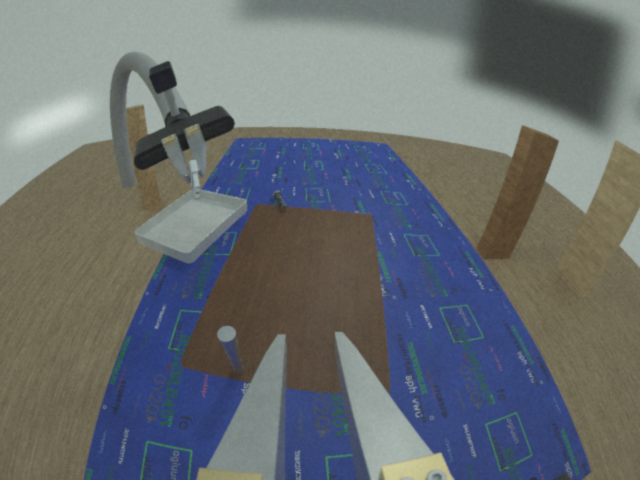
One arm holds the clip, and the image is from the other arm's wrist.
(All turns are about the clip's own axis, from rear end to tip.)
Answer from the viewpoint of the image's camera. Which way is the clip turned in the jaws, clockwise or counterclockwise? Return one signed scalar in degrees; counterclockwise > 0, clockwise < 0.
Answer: -18
